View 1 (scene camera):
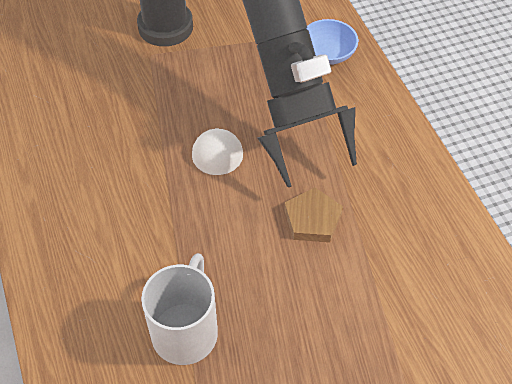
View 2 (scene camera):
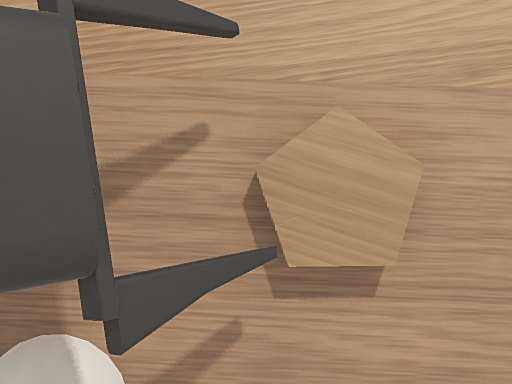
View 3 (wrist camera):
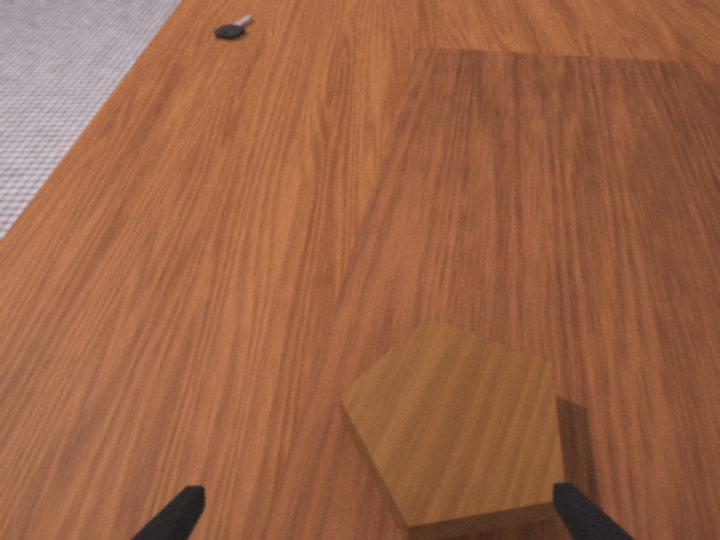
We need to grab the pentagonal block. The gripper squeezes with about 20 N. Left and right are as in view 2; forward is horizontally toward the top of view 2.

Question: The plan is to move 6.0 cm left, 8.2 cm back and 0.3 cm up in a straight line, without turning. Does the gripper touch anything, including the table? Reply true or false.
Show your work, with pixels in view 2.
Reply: Path of the gripper's tip: (253, 139) to (107, 335)
Height above the table: 4.1 cm to 4.4 cm
Nothing is in the way.
Answer: false
